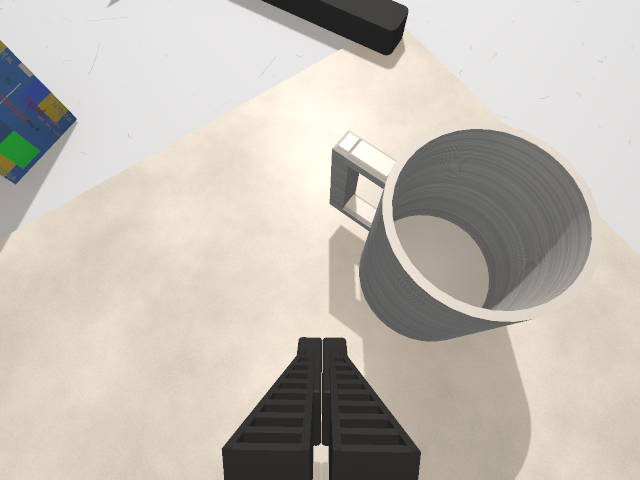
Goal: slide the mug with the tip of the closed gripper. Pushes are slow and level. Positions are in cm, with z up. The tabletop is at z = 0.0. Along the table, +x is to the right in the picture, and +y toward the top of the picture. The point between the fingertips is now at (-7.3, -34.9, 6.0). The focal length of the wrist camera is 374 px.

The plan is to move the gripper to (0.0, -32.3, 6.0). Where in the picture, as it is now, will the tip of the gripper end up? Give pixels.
(495, 293)

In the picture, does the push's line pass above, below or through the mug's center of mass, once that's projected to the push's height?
Below it

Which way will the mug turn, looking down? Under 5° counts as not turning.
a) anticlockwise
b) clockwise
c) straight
a

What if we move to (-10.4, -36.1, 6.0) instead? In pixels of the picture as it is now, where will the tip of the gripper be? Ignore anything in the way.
(241, 393)

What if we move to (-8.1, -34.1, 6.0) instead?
(302, 337)
